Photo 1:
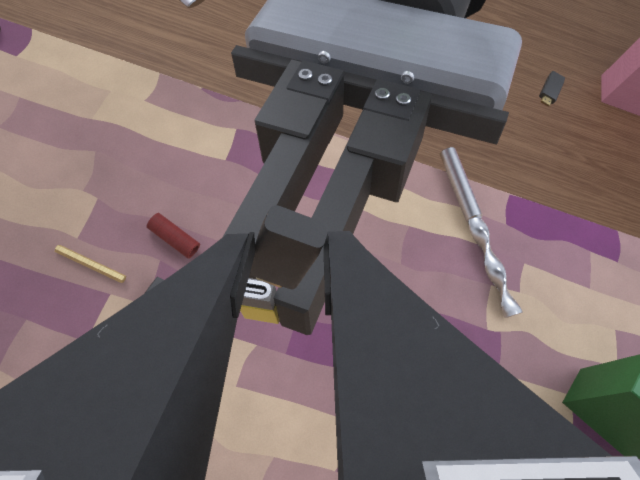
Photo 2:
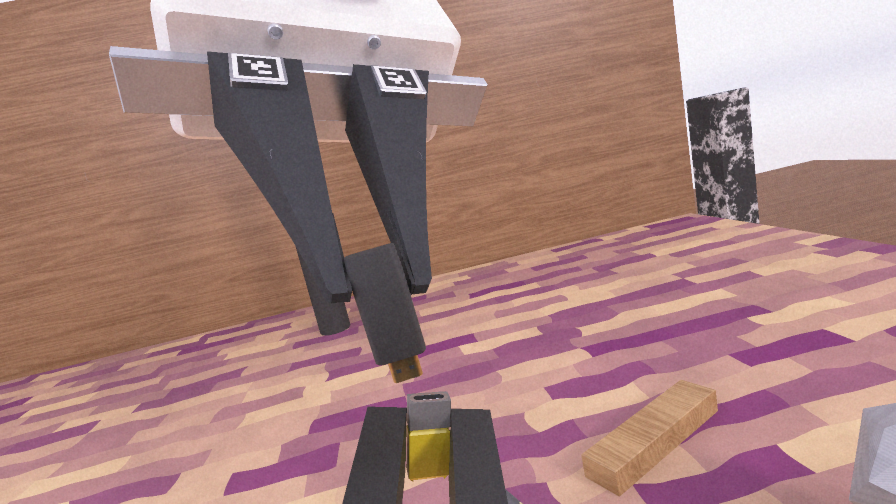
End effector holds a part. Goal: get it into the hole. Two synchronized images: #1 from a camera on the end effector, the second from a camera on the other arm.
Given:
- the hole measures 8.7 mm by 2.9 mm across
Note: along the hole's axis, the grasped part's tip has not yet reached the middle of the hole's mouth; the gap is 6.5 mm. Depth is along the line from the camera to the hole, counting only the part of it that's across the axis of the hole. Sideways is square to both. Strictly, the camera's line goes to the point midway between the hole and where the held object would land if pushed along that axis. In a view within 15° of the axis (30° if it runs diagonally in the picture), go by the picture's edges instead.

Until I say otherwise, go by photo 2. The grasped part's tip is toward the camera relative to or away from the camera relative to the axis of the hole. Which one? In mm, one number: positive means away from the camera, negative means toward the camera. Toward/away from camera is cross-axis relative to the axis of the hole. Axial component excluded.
-2
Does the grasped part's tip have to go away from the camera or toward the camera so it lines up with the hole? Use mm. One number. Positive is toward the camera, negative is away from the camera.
-2
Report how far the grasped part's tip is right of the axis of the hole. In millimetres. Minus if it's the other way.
-6
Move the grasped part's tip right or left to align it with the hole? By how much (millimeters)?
Right, 6 mm
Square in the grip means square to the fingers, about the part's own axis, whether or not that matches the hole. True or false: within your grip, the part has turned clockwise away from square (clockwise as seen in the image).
True
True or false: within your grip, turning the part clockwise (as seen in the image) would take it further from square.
True
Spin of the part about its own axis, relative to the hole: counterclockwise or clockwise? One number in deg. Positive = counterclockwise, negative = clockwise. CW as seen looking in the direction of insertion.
-4.8
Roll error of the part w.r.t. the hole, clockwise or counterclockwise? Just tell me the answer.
Clockwise
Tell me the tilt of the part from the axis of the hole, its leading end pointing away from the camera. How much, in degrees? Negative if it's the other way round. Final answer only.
2.6
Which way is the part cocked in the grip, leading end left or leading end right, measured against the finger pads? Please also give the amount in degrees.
Right, 14.8 degrees
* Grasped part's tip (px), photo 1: (270, 280)
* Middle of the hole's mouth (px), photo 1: (252, 288)
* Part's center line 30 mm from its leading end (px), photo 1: (290, 238)
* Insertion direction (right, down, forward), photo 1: [0.04, 0.44, 0.90]
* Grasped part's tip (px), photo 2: (408, 378)
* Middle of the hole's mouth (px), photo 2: (428, 397)
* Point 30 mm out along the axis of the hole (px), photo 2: (430, 293)
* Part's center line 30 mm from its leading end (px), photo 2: (376, 276)
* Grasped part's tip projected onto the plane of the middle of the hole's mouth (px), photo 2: (408, 400)
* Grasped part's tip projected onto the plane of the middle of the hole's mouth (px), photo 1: (273, 288)
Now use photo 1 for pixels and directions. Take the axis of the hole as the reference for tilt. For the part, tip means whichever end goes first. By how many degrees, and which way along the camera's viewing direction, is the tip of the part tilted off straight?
9.7° away from the camera
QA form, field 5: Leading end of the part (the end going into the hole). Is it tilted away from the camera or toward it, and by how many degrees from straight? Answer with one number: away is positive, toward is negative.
9.7°
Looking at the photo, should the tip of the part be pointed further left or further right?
It should be pointed further right.
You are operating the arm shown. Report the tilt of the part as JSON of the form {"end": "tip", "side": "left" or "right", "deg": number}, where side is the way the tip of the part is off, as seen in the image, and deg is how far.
{"end": "tip", "side": "left", "deg": 13.7}
